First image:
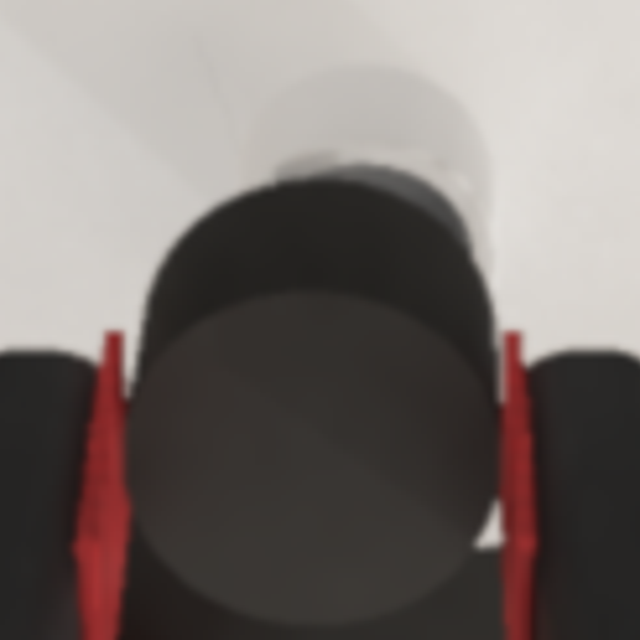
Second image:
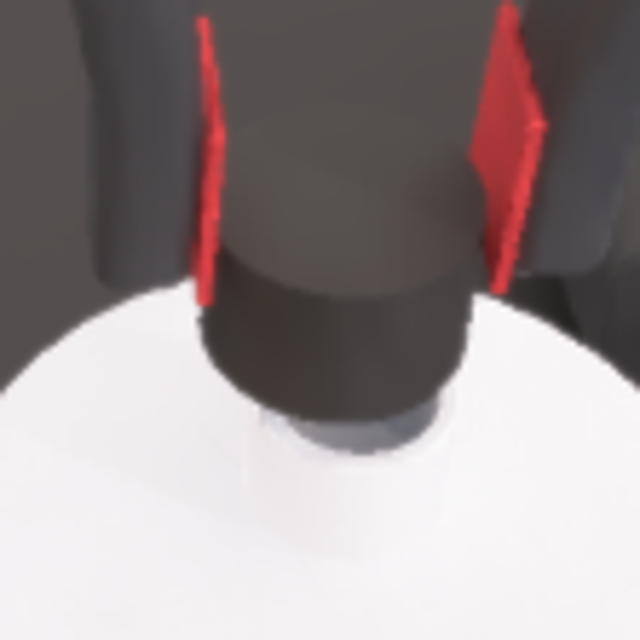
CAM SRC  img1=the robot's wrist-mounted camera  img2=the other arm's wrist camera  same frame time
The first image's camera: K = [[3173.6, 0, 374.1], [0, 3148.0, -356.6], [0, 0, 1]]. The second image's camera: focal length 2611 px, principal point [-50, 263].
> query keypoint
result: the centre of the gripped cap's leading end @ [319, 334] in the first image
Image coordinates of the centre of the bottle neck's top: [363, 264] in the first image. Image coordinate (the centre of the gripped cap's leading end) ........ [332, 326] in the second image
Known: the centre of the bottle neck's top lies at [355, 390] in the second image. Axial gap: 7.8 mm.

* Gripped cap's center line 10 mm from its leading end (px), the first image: [314, 425]
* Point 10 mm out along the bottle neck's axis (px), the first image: [362, 347]
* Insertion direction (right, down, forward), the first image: [0.00, -0.29, 0.96]
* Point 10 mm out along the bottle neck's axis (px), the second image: [366, 301]
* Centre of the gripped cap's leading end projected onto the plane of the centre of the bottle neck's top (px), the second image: [324, 395]
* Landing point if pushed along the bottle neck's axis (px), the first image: [322, 270]
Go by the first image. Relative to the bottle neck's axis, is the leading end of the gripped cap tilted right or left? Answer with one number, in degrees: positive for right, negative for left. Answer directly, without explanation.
0.6
